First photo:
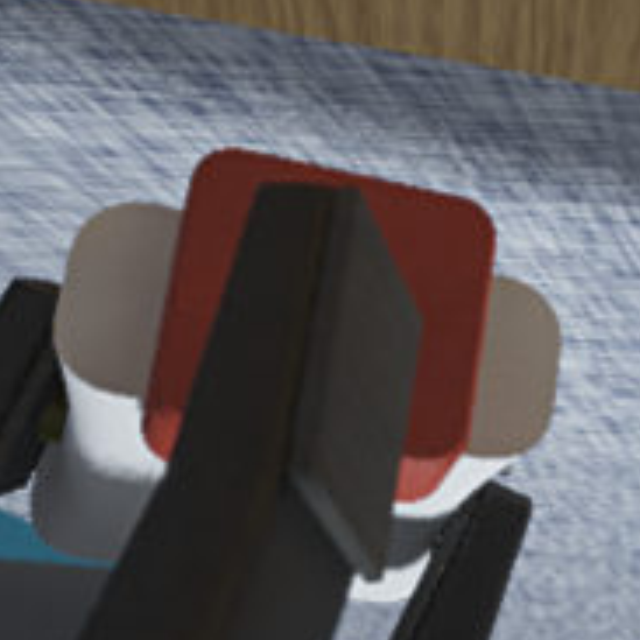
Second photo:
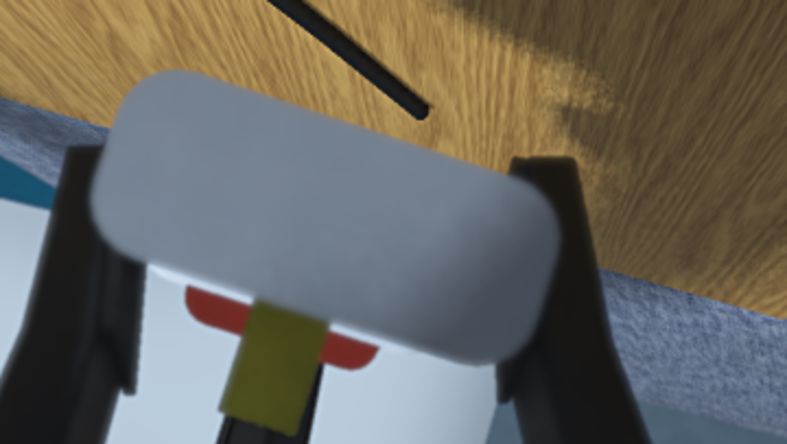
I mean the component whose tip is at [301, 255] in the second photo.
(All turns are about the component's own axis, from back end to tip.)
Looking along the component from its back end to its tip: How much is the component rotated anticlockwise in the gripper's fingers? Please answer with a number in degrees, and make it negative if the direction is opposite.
-17
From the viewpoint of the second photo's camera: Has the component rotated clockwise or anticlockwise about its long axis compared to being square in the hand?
clockwise
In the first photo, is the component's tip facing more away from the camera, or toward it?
toward
